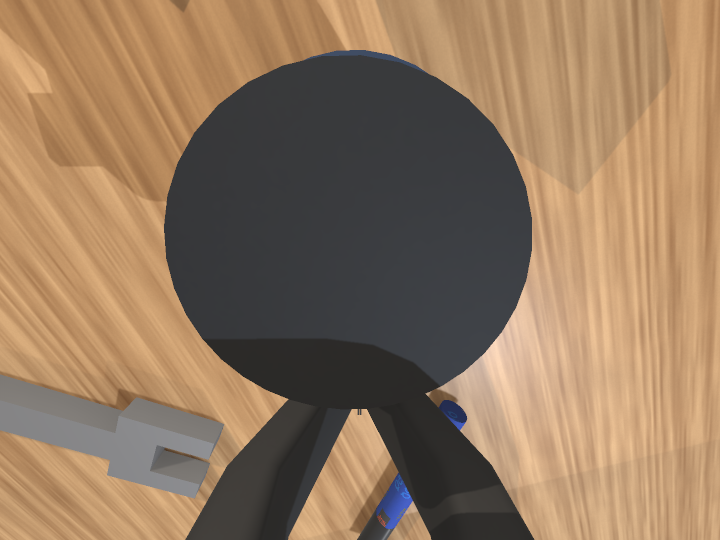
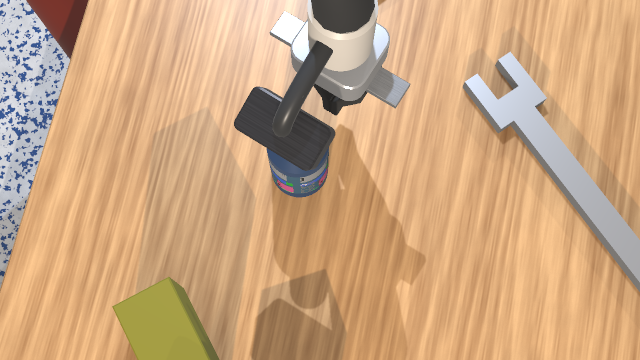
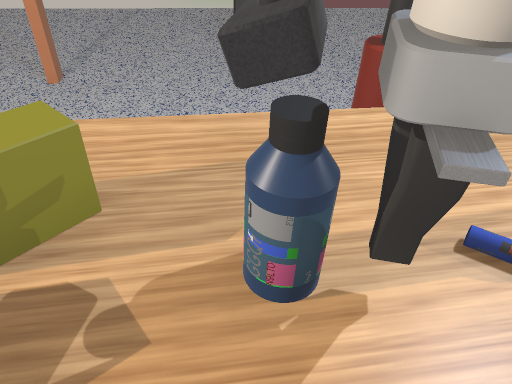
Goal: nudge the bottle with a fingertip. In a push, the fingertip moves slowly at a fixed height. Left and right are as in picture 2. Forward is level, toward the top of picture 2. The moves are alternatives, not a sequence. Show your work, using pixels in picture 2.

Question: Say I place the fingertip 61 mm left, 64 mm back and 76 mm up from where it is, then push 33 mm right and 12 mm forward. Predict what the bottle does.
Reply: Center of mass: [298, 154]
Path: [259, 147] to [302, 132]
The push is 108 mm up, and the edge of the base is 25 mm past the center of mass.
Tipping takes table friction over about 0.2, and most tables have more.
Answer: It starts to tip over.

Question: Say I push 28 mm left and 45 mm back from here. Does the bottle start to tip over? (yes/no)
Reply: Center of mass: [298, 154]
Path: [336, 101] to [304, 150]
The push is 32 mm up, and the edge of the base is 25 mm past the center of mass.
Tipping takes table friction over about 0.8, and most tables have less.
Answer: no
